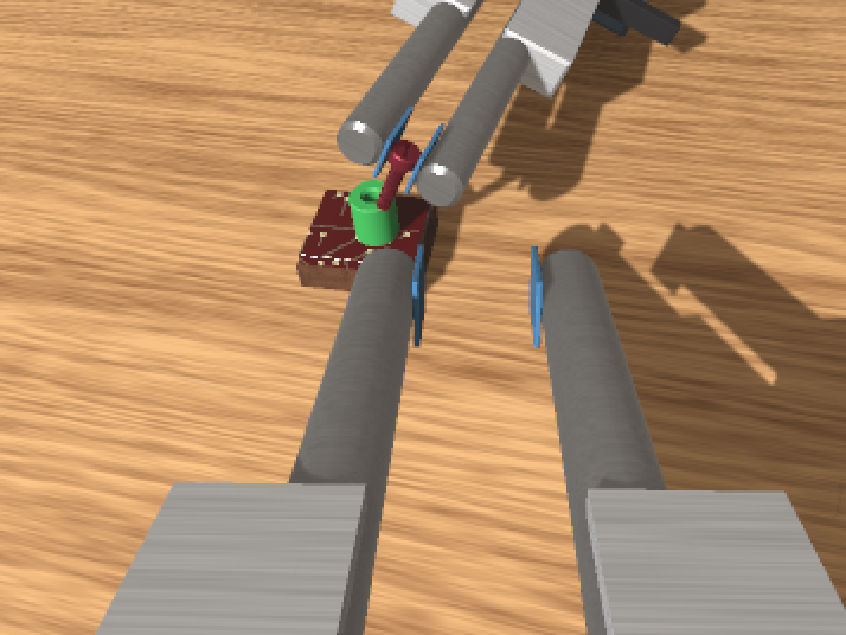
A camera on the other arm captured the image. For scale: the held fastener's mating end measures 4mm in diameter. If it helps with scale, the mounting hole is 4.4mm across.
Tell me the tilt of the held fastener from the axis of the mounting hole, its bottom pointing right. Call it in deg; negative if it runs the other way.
-21

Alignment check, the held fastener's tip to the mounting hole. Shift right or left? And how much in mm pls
left, 2.6 mm

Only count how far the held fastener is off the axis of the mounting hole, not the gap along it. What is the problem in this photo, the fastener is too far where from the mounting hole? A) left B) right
B

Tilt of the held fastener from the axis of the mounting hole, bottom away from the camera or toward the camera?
away

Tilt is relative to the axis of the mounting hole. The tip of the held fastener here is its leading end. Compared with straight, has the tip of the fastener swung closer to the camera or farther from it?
farther

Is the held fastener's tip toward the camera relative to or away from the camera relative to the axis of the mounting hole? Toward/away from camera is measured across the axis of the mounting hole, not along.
toward

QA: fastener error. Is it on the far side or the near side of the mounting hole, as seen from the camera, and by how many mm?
Near side, 5.2 mm
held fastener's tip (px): [382, 204]
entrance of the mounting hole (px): [371, 195]
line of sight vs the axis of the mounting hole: 47 degrees
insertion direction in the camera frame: [0.04, 0.72, 0.69]

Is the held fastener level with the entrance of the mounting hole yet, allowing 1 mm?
yes
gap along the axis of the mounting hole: 0.9 mm
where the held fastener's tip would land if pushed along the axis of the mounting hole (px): [383, 207]
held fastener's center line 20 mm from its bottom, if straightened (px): [373, 146]
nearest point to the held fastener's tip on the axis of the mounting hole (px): [371, 192]
